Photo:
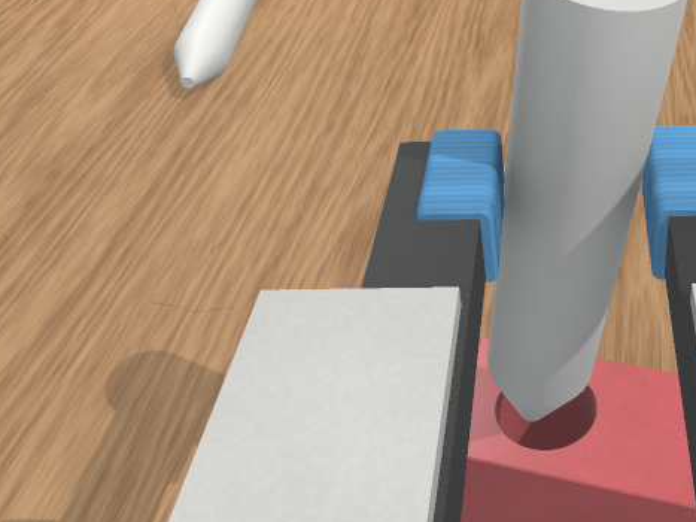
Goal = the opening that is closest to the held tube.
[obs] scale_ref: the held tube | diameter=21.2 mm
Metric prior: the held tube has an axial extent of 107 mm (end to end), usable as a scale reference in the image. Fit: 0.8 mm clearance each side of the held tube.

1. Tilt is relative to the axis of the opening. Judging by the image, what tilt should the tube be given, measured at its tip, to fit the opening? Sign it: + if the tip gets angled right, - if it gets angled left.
7°
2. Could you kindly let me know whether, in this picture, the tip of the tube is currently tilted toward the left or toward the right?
The tip is tilted toward the left.
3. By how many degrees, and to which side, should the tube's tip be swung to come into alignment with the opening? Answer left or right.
7 degrees, right
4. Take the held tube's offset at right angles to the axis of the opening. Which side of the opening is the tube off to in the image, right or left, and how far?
Left, 3.2 mm
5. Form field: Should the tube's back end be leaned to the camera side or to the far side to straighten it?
The back end should be leaned 8° to the far side.
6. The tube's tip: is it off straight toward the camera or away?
Away, by 8°.
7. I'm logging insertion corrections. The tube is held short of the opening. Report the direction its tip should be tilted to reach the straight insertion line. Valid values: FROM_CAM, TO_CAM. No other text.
TO_CAM
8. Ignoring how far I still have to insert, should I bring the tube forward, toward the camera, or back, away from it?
I should bring it back.
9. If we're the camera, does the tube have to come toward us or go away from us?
away from us
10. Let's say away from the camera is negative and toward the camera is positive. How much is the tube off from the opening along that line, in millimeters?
+3.9 mm
